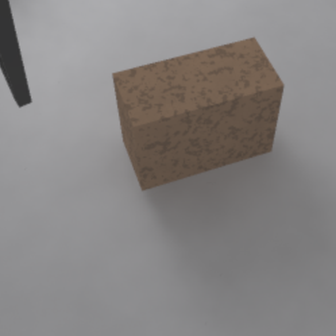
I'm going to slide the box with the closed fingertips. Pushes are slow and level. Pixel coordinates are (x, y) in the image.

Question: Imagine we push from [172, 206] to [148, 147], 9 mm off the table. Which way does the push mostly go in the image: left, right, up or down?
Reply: up

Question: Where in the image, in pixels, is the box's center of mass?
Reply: [197, 115]

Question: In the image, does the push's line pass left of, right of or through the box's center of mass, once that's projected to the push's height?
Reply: Left of it

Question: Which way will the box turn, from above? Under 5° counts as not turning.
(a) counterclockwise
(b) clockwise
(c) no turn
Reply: b
